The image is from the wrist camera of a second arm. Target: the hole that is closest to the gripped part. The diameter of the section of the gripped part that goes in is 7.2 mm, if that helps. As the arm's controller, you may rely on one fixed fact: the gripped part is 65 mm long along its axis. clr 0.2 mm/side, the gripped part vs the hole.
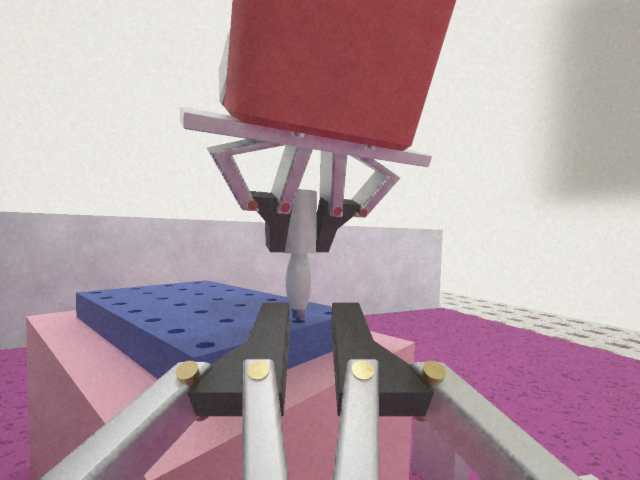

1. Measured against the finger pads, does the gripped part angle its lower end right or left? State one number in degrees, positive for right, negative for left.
1
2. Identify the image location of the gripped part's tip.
(298, 317)
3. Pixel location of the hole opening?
(298, 321)
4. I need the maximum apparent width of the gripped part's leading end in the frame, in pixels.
12
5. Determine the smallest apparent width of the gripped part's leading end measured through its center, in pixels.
3
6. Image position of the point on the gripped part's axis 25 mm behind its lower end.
(298, 269)
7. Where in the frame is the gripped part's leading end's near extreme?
(298, 318)
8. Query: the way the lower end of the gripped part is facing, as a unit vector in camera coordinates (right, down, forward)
[-0.01, 1.00, 0.06]
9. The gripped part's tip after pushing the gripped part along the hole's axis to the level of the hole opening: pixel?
(298, 321)
